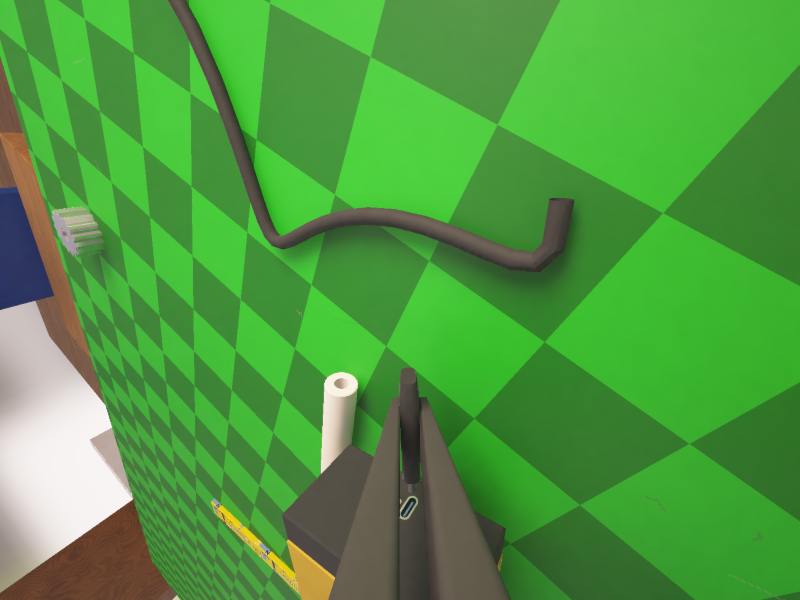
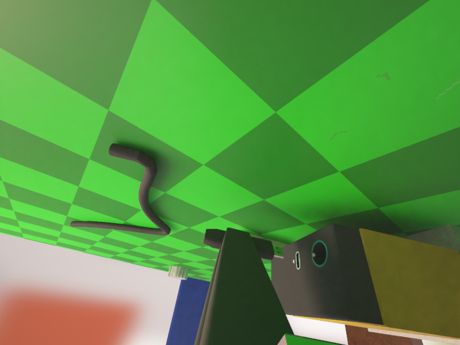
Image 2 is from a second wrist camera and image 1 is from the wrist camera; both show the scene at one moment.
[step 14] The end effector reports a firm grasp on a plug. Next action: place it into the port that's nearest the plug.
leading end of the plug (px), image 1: (411, 483)
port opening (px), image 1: (408, 507)
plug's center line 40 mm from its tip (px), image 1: (409, 397)
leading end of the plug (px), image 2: (282, 252)
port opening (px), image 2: (297, 260)
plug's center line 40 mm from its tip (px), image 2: (218, 238)
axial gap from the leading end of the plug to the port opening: 10.4 mm
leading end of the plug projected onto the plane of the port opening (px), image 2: (297, 255)
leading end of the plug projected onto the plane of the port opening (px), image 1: (411, 502)

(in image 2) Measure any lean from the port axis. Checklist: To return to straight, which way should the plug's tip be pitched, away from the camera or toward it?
The tip should be pitched 2° away from the camera.

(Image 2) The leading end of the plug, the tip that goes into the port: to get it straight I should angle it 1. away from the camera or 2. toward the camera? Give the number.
1

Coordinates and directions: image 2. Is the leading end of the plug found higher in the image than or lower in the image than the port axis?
higher

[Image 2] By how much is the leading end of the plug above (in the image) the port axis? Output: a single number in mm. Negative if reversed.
2.5

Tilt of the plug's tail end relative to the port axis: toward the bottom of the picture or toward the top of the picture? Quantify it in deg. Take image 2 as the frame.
up, 1°

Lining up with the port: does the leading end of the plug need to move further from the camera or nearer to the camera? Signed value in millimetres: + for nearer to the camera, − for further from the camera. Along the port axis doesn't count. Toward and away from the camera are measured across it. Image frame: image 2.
0.7

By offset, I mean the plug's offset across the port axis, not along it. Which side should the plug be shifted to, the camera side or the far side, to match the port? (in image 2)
The camera side, 0.7 mm.

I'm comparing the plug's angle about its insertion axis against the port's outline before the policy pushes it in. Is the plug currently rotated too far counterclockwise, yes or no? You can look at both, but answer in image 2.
Yes.

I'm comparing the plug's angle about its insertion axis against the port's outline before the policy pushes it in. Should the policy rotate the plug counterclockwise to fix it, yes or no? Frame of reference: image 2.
No.

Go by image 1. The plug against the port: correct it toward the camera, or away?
toward the camera

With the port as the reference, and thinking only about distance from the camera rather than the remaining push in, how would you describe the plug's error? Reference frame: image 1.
Further from the camera than the target
